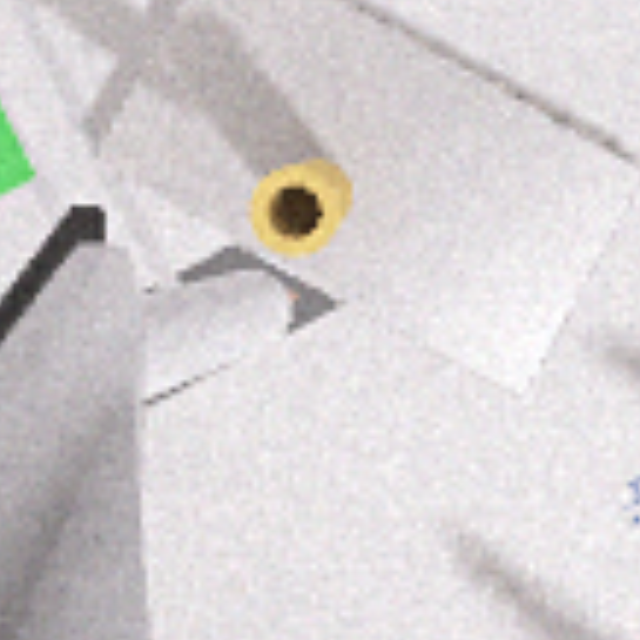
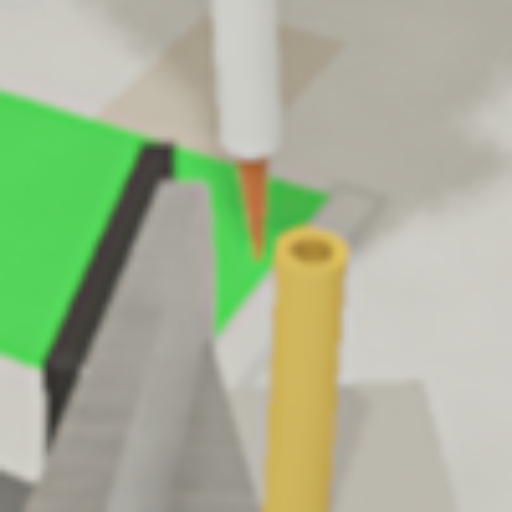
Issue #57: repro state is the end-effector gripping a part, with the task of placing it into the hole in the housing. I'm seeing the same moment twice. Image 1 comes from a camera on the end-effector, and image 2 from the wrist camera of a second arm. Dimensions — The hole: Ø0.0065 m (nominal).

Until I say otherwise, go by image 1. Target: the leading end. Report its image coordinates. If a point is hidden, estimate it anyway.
(292, 295)
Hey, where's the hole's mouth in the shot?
(294, 211)
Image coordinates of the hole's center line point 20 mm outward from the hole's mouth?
(282, 220)
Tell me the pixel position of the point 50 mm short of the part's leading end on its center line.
(161, 339)
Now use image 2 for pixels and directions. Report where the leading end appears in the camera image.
(258, 258)
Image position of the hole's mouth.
(311, 250)
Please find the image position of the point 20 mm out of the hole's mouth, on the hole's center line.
(319, 137)
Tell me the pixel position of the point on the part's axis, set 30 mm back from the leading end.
(247, 66)
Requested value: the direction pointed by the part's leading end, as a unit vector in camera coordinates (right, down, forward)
[0.04, 0.95, 0.31]
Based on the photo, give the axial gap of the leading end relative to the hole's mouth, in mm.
3 mm
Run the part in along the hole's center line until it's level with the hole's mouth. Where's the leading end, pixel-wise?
(257, 273)
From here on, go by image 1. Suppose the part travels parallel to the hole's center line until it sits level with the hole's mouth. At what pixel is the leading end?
(294, 293)
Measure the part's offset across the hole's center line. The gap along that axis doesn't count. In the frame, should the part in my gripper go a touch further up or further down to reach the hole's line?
up
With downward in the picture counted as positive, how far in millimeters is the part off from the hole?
+10 mm
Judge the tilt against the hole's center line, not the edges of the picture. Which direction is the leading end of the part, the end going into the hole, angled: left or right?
right
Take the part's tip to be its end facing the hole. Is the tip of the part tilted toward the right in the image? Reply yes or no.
yes
